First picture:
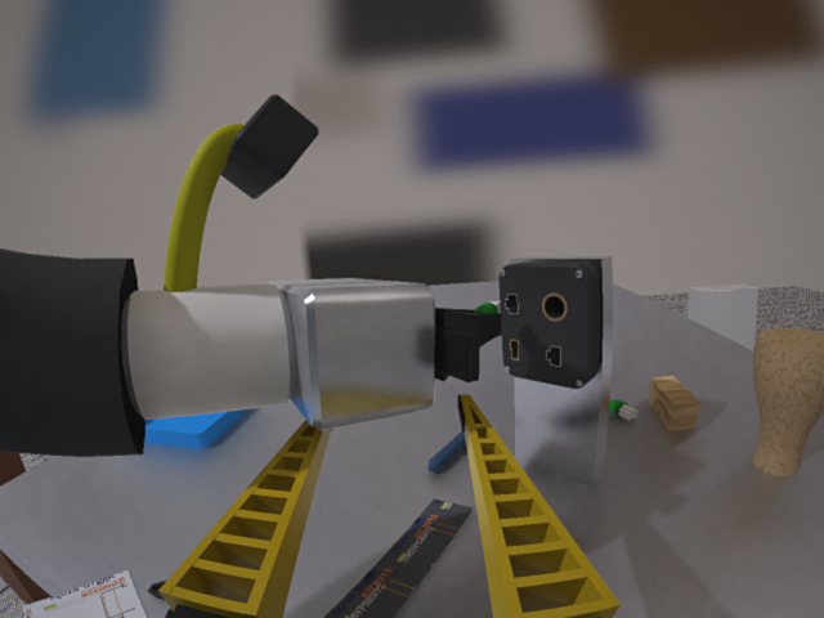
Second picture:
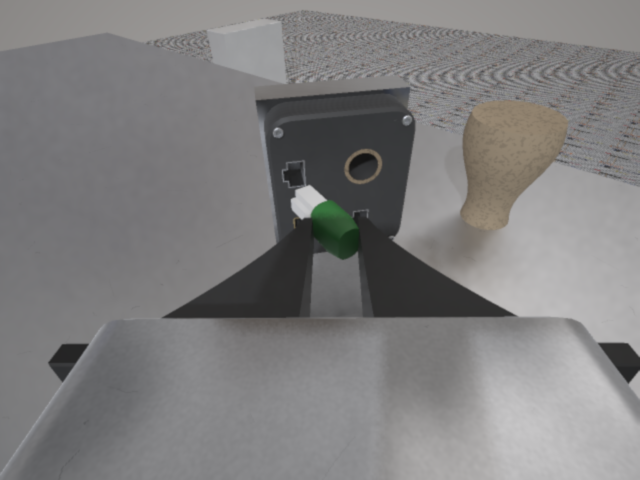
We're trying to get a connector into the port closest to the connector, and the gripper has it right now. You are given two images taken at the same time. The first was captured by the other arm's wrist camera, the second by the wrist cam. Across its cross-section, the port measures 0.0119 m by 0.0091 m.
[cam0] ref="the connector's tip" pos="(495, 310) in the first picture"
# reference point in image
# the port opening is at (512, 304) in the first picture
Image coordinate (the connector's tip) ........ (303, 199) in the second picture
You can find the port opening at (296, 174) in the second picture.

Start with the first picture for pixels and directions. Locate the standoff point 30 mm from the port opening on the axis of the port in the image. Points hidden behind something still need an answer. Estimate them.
(484, 313)

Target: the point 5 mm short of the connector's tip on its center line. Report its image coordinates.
(493, 312)

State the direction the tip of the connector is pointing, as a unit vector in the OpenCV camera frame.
[0.44, -0.20, 0.88]

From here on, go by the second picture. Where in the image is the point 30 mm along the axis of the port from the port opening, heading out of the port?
(305, 214)

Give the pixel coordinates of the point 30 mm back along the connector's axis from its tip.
(345, 240)

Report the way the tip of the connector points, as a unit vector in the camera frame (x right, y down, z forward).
[-0.53, -0.56, 0.64]

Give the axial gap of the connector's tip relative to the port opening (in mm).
19.1 mm

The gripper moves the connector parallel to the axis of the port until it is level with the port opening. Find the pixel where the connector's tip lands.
(297, 175)

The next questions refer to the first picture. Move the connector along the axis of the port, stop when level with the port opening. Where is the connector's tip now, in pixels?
(513, 305)

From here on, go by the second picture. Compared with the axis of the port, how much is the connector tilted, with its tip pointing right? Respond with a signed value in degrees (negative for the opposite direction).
-22

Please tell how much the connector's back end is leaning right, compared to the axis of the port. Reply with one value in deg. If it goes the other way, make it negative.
22

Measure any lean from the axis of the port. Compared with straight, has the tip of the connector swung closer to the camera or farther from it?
closer

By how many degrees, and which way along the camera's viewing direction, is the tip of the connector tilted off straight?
4° toward the camera

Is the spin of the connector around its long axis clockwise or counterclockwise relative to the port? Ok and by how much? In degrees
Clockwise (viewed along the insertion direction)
0°

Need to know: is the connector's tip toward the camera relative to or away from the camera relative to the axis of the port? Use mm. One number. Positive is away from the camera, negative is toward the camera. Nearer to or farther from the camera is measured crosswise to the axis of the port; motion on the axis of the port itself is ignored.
0.6

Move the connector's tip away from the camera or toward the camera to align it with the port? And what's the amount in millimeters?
Toward, 0.6 mm

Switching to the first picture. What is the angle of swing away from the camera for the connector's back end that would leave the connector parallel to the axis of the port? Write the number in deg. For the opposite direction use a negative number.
21

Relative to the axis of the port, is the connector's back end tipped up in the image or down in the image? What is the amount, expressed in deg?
Down, 7°

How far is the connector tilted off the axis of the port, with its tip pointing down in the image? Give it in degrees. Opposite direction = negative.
-7
